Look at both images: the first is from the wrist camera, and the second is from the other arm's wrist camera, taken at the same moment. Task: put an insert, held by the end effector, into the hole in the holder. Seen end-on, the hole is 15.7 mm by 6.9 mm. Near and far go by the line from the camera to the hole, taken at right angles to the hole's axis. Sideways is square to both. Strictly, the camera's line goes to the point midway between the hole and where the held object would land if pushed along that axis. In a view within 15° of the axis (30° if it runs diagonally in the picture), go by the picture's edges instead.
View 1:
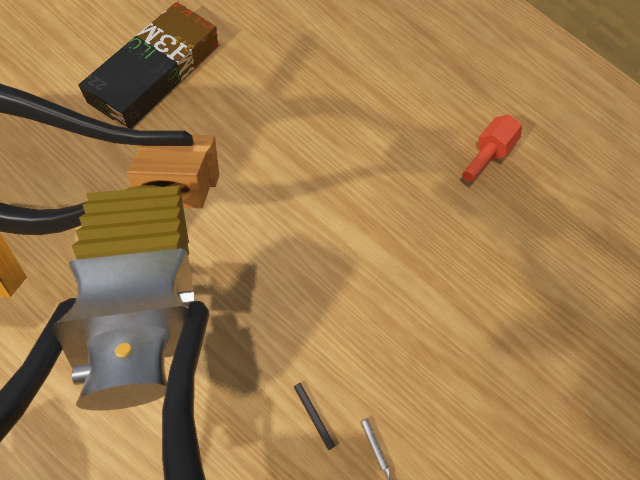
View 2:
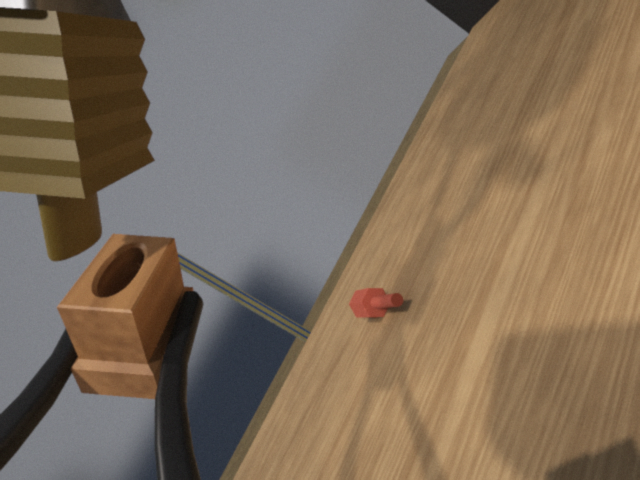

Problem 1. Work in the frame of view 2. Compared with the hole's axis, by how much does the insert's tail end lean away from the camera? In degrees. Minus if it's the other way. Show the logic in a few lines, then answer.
If it were straight, the insert would be seen about 57° from end-on
It's seen about 67° from end-on
Its tail end leans 67 - 57 = 10° away from the camera, so its tip points towards the camera
=> 10
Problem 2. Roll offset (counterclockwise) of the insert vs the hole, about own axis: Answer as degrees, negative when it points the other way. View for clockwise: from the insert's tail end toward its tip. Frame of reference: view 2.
-1
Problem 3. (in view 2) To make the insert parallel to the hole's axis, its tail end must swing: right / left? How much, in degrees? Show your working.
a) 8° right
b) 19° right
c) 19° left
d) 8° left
Tip at (77, 245)
30 mm back along its center line: (49, 72)
If it were straight, that would be at (17, 81)
The difference has a component of 33.0 px right
At about 7.5 px/mm, that's 33.0 / 7.5 = 4.4 mm
Its tail end leans asin(4.4 / 30) = 8° that way, so its tip points left
=> d
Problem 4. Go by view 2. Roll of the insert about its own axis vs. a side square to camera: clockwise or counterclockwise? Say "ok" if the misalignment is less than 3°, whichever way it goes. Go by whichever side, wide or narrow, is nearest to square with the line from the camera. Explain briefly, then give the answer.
Across its tip, its midline runs from (63, 244) to (91, 246)
Square to the camera, that would run from (60, 247) to (93, 243)
So it's rolled about 34° clockwise
=> clockwise
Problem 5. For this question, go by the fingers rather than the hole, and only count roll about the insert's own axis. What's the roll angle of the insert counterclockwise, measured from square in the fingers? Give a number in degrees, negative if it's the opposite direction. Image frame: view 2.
-1
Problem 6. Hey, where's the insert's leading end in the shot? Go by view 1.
(143, 192)
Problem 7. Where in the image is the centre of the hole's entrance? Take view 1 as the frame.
(165, 190)
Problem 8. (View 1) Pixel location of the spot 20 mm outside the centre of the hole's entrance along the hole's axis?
(147, 227)
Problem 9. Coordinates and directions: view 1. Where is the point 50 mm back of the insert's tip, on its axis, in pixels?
(131, 314)
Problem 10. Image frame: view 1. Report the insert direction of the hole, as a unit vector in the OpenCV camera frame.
[0.00, -0.63, 0.78]
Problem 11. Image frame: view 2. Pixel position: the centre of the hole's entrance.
(120, 267)
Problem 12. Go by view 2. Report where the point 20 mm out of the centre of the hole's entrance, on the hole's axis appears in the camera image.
(94, 180)
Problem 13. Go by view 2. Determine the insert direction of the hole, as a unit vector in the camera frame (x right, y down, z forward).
[-0.03, 0.81, 0.59]
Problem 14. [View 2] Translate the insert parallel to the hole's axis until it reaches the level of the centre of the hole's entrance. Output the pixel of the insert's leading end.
(89, 278)
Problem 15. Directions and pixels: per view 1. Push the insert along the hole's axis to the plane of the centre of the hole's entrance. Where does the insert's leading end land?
(151, 178)
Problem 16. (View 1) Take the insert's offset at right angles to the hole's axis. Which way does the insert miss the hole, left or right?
left
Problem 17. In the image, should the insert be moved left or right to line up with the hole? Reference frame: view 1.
Right
